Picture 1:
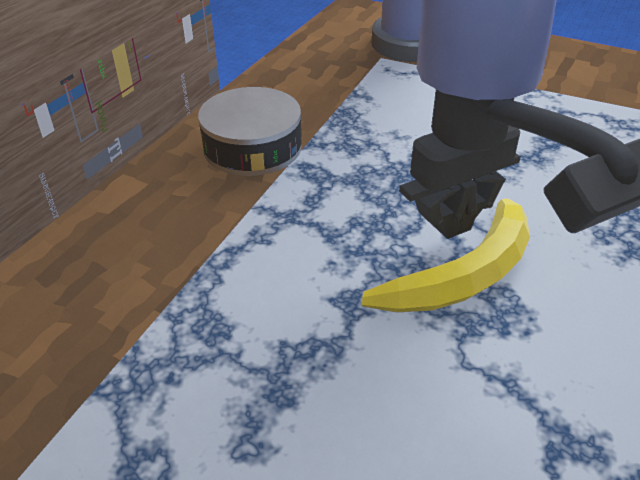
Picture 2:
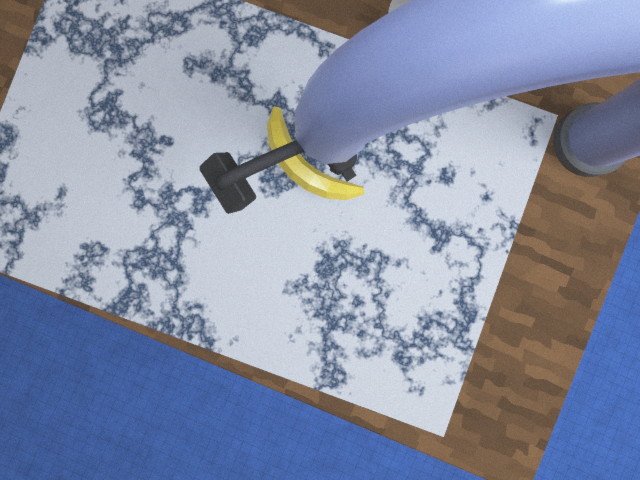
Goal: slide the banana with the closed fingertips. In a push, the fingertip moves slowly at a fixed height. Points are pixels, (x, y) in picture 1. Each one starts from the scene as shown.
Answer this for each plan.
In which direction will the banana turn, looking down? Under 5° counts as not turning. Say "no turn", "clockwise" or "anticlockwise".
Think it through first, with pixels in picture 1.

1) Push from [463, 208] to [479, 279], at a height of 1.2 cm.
Center of mass: [473, 261]
Looking along the push, its line passes 0.1 cm left of the center of mass.
The fingertip meets that side 49° from head-on, so it slides along it, and the force ends up left of the center of mass.
That turns it clockwise.
Answer: clockwise

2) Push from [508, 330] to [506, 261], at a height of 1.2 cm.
Center of mass: [473, 261]
Looking along the push, its line passes 2.2 cm right of the center of mass.
Pushing on the right turns it counterclockwise.
Answer: anticlockwise
